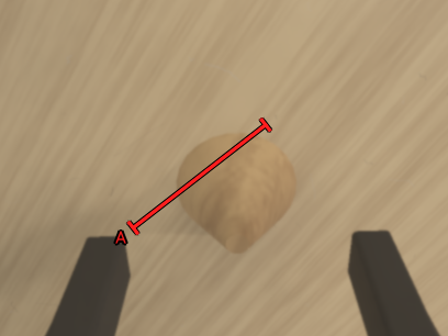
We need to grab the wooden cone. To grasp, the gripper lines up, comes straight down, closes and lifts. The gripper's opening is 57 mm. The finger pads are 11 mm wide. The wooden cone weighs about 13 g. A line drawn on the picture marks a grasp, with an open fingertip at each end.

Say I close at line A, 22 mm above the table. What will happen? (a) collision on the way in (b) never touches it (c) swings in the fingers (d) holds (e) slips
b
